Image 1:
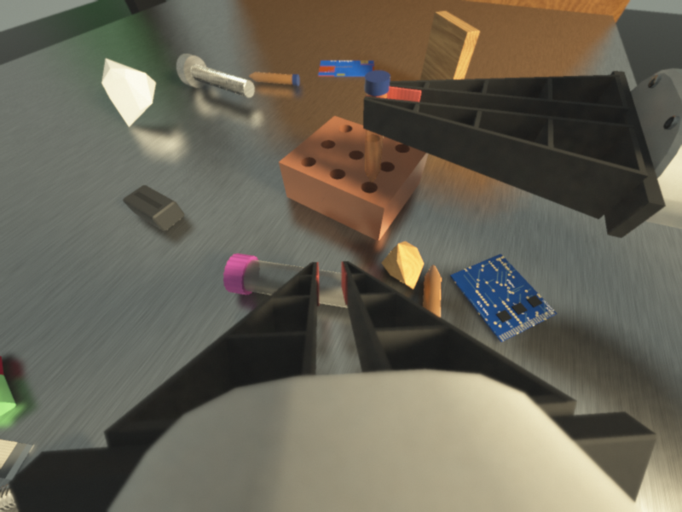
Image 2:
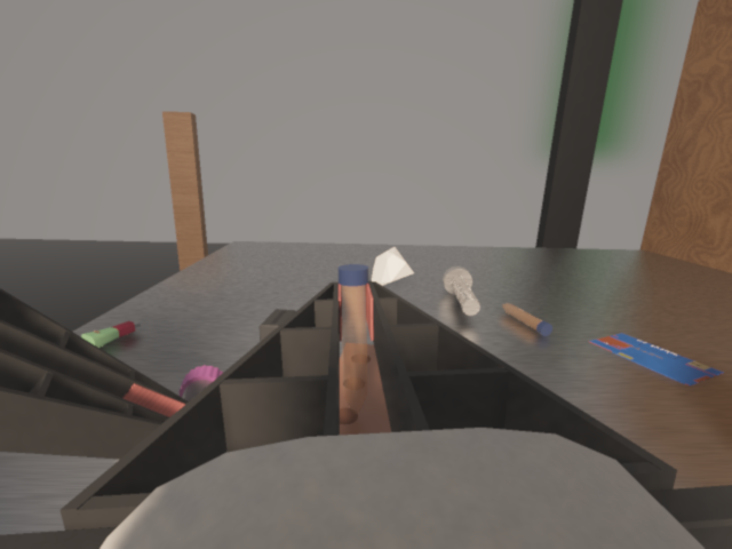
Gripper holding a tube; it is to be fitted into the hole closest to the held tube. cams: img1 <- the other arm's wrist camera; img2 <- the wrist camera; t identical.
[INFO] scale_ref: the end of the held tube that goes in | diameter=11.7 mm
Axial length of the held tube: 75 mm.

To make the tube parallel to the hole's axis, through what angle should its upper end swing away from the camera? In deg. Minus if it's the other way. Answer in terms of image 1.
1
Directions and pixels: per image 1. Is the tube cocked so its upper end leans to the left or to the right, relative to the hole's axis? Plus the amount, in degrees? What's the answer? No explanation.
left, 2°
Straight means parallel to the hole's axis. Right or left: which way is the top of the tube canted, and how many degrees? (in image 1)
Left, 2 degrees
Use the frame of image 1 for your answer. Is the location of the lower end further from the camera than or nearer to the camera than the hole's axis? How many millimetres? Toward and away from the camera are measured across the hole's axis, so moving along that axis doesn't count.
further, 5.1 mm
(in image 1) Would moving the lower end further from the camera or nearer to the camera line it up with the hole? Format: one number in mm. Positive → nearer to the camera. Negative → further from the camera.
5.1
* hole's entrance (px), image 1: (369, 187)
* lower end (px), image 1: (371, 181)
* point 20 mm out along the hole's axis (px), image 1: (371, 166)
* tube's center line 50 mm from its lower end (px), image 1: (375, 119)
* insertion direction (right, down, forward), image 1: [0.01, 0.56, 0.83]
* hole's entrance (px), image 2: (345, 415)
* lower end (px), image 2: (355, 412)
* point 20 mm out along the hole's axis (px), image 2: (345, 380)
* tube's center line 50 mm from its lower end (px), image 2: (354, 318)
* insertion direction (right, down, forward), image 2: [-0.03, 0.96, 0.27]
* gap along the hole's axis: 2.1 mm
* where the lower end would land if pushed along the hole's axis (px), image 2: (355, 415)
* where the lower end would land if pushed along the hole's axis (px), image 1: (371, 183)
